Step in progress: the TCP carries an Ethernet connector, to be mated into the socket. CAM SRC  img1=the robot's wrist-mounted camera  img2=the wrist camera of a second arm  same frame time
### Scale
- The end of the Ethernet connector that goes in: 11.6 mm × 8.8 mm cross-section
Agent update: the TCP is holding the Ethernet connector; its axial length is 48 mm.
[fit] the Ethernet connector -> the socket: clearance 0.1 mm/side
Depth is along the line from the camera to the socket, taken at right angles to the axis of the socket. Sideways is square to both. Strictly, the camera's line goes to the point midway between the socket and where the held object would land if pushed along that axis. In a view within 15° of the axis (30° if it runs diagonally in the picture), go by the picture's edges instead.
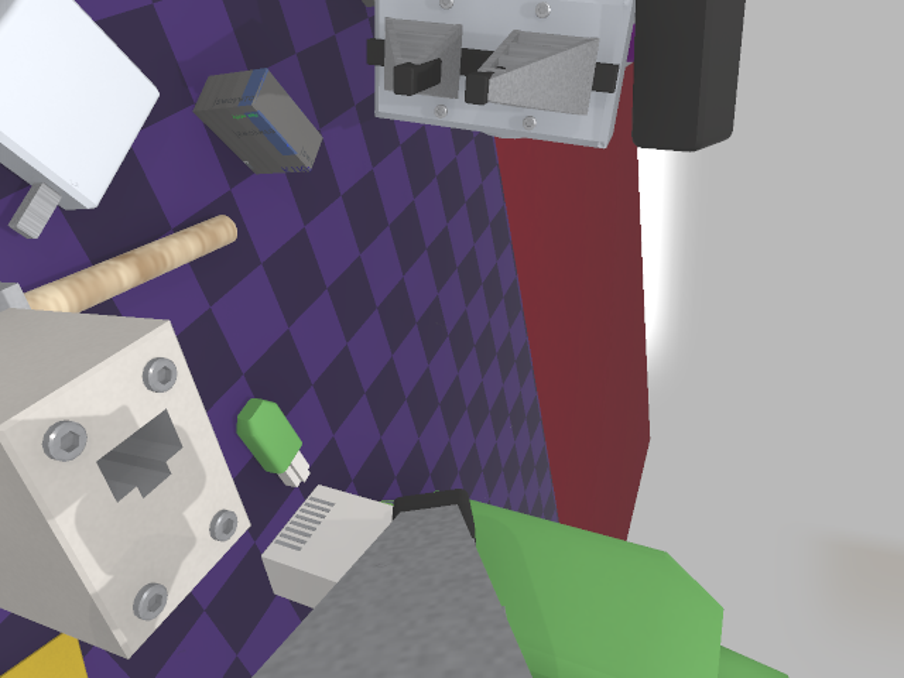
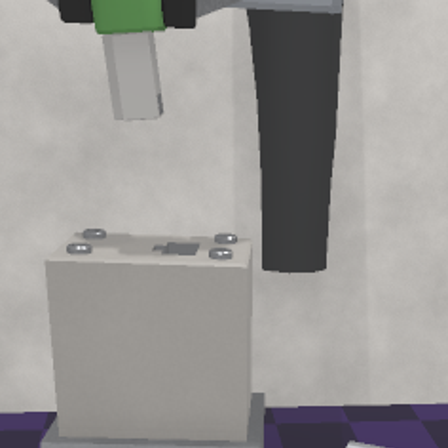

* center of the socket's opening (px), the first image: [142, 454]
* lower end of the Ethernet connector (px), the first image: [295, 536]
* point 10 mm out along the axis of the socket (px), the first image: [197, 465]
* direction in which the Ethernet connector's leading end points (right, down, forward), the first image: [-0.92, -0.16, 0.37]
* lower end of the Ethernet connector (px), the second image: [144, 117]
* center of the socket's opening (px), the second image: [181, 248]
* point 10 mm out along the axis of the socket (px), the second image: [180, 198]
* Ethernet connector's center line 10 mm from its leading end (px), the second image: [136, 61]
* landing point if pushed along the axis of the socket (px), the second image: [149, 245]
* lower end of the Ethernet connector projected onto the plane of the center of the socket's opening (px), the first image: [150, 501]

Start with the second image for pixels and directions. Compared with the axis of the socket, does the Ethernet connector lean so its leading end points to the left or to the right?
right

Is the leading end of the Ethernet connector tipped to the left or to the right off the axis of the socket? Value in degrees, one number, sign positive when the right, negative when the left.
6

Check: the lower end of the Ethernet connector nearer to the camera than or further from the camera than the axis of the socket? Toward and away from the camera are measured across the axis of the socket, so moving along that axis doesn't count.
further

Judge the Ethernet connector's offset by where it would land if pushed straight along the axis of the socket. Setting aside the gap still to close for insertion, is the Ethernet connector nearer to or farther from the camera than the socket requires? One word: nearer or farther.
farther

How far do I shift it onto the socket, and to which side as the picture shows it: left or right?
6 mm to the right

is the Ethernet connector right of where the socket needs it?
no
